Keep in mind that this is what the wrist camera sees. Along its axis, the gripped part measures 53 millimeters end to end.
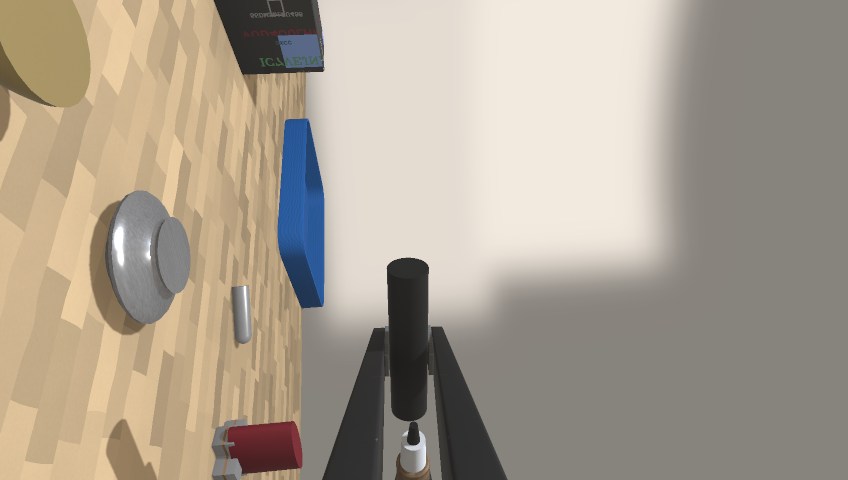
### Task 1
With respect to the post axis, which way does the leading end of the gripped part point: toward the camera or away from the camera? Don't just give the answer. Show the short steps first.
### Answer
If it were straight, the gripped part would be seen about 40° from end-on
It's seen about 44° from end-on
Its back end leans 44 - 40 = 4° away from the camera, so its leading end points toward the camera
Answer: toward

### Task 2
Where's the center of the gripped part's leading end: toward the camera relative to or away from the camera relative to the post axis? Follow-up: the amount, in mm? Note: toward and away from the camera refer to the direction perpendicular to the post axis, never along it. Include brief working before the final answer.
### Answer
Leading end at (409, 408), post at (413, 424)
Gap along the axis ≈ 4.5 mm
Pushed straight on, it lands at (409, 417)
Its miss has a component of 7.8 px away from the camera
Scale that way ≈ 2.52 px/mm
Offset = 7.8 / 2.52 = 3.1 mm
Answer: away, 3.1 mm

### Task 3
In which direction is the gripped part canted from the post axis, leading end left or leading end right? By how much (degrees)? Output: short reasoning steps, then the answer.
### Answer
Leading end at (409, 408)
50 mm back along its center line: (407, 277)
If it were straight, that would be at (410, 285)
The difference has a component of 2.6 px left
At about 3.57 px/mm, that's 2.6 / 3.57 = 0.7 mm
Its back end leans asin(0.7 / 50) = 1° that way, so its leading end points right
Answer: right, 1 degree
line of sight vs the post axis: 38 degrees
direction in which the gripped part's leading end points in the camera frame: [0.00, 0.89, 0.45]
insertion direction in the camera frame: [-0.01, 0.85, 0.52]
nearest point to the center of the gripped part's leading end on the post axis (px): (413, 415)
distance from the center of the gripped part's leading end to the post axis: 3.5 mm
